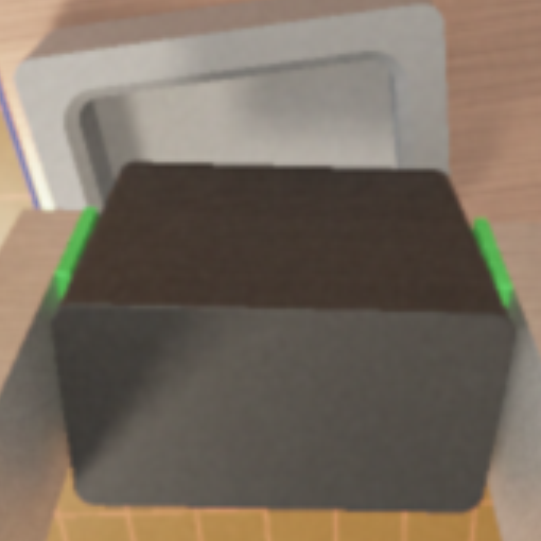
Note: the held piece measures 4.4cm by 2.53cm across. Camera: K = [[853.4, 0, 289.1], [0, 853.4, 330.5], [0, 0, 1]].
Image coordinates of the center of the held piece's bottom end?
[283, 251]
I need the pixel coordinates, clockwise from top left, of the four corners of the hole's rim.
[70, 105], [394, 60], [406, 238], [118, 272]
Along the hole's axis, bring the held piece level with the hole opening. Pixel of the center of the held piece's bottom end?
[284, 202]
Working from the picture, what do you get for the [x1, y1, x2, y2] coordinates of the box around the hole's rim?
[70, 60, 406, 272]
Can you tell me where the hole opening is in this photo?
[245, 174]
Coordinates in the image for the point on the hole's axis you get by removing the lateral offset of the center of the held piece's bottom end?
[240, 221]
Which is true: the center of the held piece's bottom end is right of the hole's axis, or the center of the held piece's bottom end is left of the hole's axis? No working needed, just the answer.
Right
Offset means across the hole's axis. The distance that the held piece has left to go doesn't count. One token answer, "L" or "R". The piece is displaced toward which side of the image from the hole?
R
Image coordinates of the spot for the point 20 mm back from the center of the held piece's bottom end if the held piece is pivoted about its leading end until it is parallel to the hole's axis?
[281, 331]
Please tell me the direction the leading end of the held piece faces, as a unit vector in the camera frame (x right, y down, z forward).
[0.00, -0.52, 0.85]
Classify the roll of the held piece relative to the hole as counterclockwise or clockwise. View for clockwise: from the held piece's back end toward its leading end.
Clockwise
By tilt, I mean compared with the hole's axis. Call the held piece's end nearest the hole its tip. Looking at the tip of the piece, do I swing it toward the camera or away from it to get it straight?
Toward
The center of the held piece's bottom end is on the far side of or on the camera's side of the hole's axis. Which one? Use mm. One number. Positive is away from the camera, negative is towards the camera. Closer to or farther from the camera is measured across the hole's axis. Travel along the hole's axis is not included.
+4.1
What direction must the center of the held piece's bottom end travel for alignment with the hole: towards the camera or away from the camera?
Towards
